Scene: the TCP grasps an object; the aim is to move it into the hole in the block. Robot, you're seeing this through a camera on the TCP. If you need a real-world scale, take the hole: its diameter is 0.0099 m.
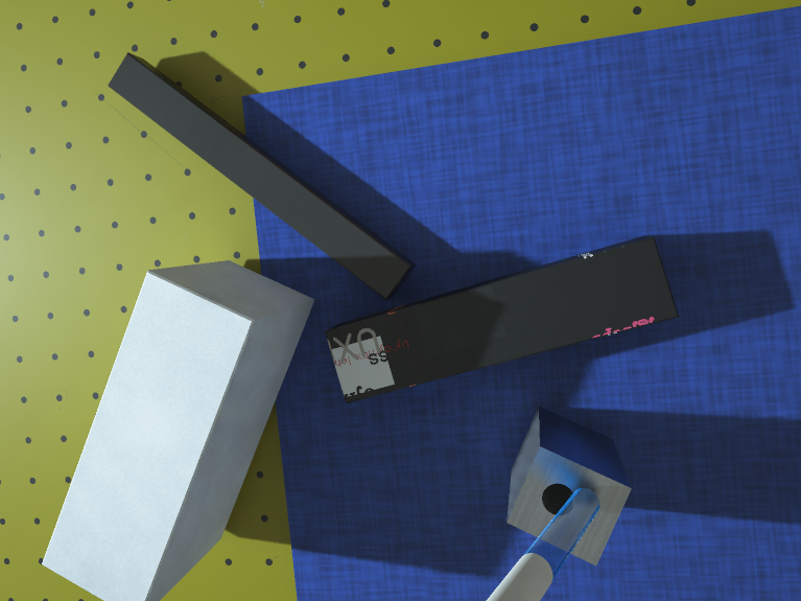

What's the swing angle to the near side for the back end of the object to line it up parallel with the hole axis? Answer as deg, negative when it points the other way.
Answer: -4.6

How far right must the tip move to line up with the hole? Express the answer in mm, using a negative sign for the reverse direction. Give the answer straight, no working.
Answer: -8.2

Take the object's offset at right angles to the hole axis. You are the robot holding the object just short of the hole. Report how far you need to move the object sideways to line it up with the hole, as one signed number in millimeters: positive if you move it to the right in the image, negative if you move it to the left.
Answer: -8.2 mm

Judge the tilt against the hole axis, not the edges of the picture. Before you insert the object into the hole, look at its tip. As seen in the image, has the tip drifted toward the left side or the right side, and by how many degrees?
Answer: The right side, 18.0 degrees

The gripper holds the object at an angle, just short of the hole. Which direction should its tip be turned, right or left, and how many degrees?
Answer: Left, 18.0 degrees
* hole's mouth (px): (558, 499)
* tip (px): (586, 501)
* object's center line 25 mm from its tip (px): (563, 533)
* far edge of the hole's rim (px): (560, 515)
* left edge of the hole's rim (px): (542, 500)
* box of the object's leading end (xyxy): [574, 488, 599, 513]
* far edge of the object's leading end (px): (588, 513)
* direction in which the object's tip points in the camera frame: [0.50, 0.00, 0.87]
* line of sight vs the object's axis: 25.0°
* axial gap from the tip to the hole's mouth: 2.7 mm
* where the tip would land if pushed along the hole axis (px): (585, 497)
